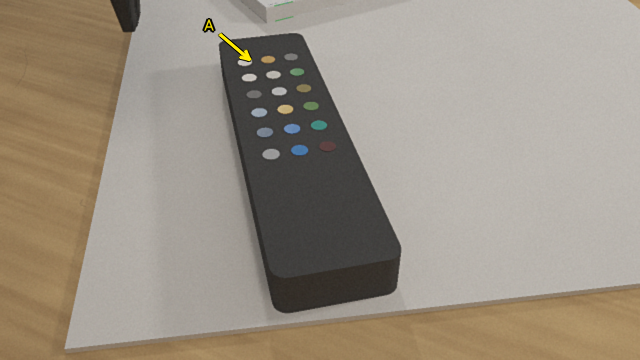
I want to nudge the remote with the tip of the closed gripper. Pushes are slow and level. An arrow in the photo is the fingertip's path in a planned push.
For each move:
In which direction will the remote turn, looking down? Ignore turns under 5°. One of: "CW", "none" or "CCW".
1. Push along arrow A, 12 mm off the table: none
